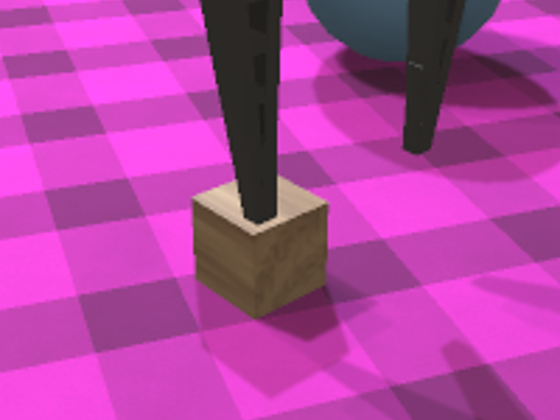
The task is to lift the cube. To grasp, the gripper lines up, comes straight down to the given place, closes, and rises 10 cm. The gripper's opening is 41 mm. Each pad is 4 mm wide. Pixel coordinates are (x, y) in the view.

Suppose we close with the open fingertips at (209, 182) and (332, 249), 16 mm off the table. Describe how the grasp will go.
It's held firmly, and lifts cleanly.
